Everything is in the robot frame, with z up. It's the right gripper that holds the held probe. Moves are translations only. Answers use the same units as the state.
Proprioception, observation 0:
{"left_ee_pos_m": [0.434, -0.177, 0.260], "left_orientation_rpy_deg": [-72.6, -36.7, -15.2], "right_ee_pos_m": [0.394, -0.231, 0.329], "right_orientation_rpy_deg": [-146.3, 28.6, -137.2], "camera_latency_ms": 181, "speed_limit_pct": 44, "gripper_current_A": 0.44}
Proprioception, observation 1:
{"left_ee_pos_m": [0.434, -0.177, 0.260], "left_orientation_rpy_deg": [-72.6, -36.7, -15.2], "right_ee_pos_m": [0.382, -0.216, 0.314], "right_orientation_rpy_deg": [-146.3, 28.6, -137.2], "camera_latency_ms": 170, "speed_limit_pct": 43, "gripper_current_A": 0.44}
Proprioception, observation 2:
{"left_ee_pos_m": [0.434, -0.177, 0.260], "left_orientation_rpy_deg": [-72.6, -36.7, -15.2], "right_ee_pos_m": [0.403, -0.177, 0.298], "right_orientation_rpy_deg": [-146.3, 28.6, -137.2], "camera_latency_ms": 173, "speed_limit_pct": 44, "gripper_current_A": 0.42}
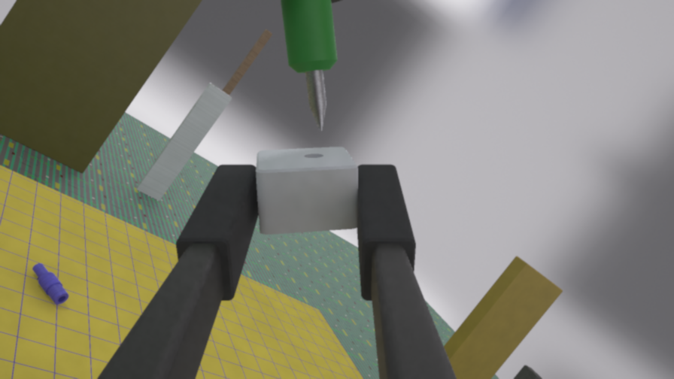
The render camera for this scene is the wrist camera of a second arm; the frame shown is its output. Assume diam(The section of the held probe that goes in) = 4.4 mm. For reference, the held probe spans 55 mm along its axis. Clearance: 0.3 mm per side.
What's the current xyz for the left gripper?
[0.434, -0.177, 0.260]
